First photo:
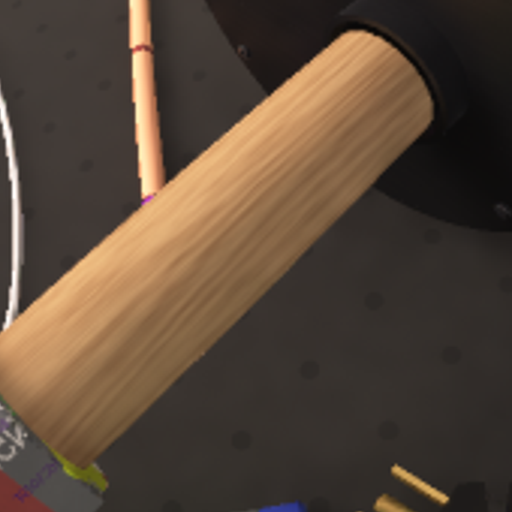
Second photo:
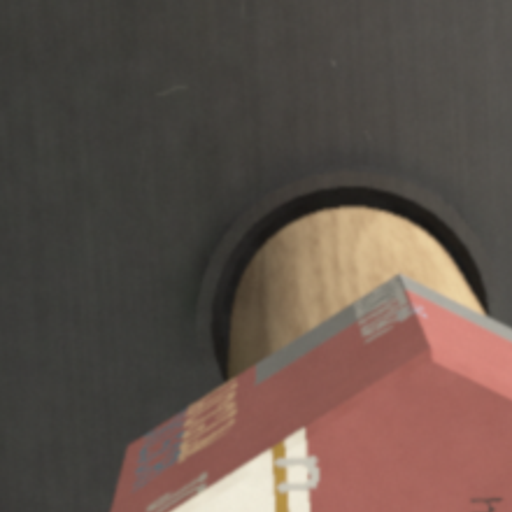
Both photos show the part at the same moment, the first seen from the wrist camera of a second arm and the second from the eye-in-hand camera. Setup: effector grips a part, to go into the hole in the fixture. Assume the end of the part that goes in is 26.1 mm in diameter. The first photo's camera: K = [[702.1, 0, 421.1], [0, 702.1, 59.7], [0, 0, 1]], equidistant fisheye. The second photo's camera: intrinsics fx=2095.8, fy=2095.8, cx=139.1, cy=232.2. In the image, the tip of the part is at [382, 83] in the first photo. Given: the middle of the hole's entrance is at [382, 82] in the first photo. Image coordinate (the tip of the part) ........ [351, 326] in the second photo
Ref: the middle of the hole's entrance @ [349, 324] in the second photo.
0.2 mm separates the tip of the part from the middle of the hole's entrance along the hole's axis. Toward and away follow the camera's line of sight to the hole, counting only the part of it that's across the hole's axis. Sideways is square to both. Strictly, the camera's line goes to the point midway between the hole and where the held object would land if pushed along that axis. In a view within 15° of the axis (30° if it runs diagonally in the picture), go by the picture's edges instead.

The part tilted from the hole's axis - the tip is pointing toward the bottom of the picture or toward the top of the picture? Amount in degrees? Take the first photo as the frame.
0 degrees

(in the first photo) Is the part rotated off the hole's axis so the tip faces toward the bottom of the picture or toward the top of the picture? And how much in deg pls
0 degrees

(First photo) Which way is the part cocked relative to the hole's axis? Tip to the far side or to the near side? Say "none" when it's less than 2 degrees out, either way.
none
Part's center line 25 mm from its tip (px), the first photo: [300, 159]
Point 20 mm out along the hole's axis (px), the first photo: [317, 142]
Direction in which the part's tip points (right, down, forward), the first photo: [0.60, -0.57, 0.56]
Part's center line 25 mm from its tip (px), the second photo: [362, 372]
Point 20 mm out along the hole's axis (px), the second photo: [358, 358]
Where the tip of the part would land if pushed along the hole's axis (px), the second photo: [351, 326]
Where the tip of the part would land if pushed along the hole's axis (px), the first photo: [383, 82]
